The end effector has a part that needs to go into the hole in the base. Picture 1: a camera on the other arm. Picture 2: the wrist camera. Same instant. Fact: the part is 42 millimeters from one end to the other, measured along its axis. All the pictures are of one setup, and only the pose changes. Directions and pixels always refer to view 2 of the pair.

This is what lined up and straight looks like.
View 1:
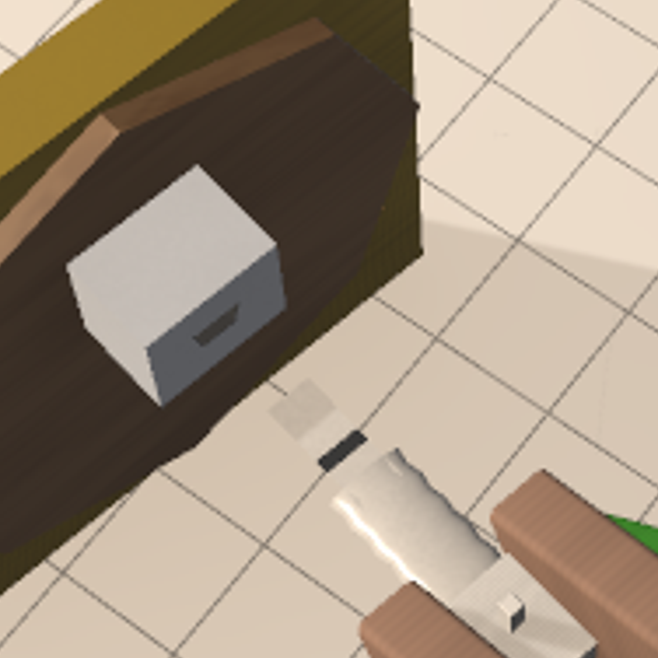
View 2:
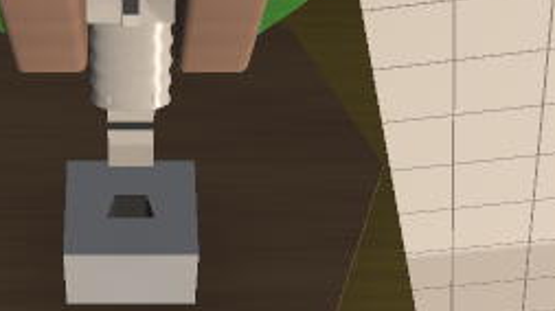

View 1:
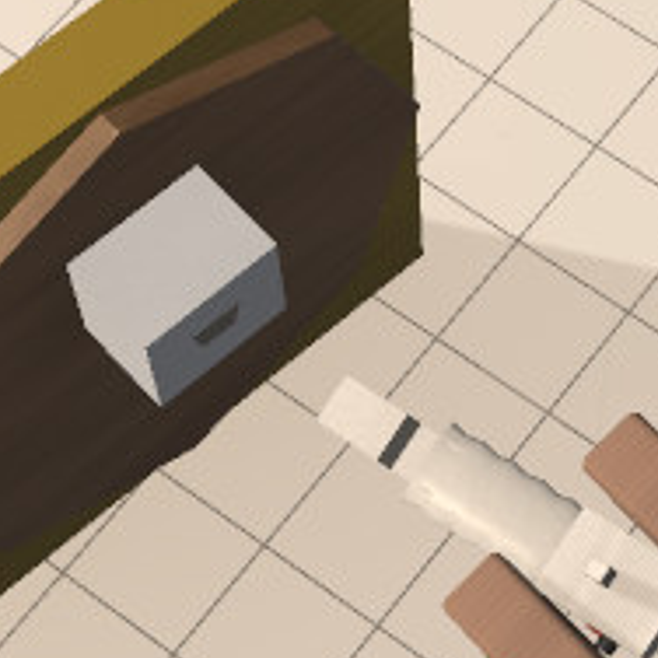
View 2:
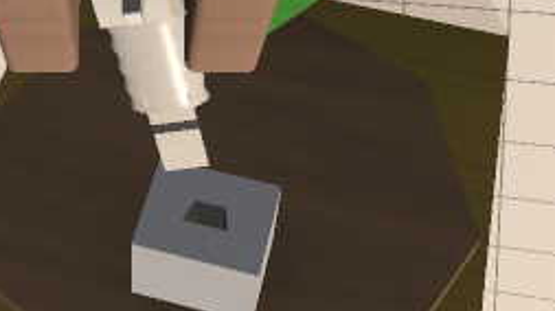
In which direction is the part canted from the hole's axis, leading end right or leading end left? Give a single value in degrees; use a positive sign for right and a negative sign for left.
12
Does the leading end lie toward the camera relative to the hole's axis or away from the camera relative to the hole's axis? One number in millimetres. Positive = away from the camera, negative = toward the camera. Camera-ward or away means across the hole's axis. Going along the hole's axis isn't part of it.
-2.3
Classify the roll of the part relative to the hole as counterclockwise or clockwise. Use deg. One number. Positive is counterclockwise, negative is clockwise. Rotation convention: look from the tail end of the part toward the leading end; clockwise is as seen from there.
17
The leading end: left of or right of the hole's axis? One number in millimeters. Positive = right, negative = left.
-3.3
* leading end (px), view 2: (186, 159)

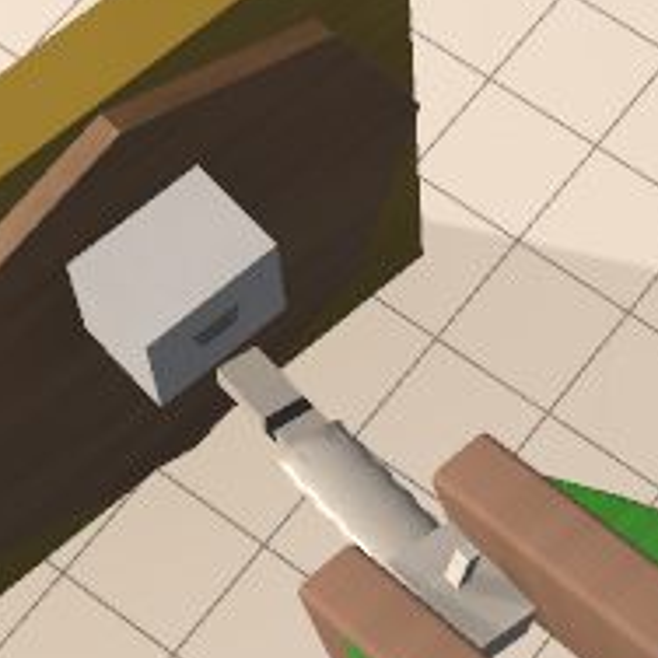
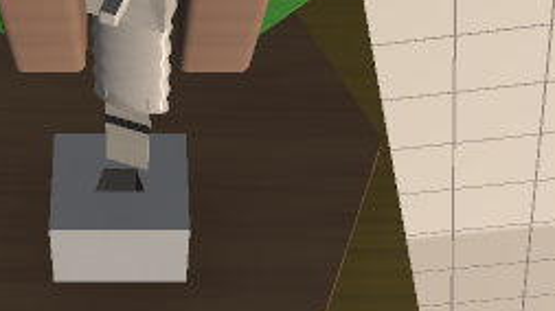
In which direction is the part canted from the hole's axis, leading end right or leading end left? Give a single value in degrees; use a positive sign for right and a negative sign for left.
0
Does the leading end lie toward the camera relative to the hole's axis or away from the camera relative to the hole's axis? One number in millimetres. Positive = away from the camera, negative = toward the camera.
1.0
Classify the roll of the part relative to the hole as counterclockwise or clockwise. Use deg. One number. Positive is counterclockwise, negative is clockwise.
-20
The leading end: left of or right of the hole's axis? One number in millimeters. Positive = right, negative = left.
1.5
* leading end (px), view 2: (131, 155)

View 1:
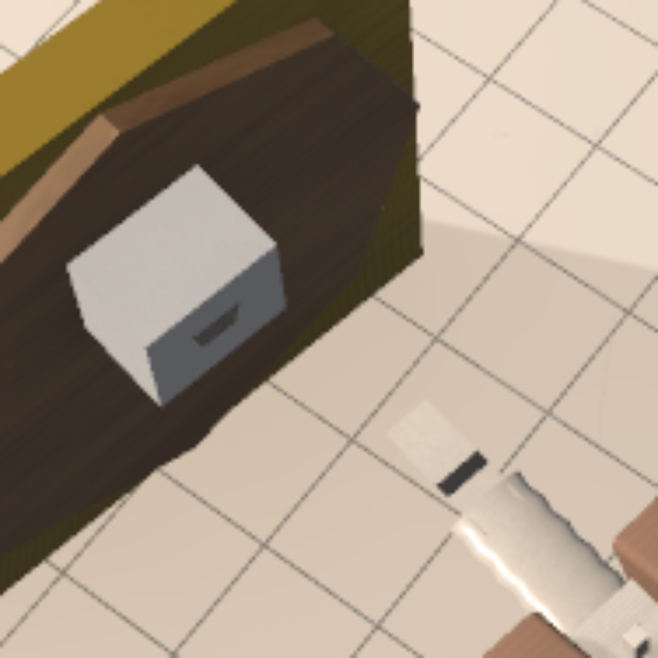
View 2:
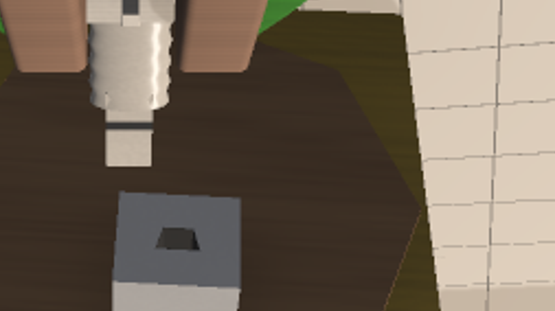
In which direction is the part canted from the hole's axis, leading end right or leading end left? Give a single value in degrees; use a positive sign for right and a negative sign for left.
0
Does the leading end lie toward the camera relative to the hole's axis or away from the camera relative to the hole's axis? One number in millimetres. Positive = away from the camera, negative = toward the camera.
-2.0
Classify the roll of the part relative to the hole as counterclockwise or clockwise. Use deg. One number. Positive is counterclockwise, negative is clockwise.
3
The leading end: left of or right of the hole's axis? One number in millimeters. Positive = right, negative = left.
-7.0
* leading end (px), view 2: (128, 157)
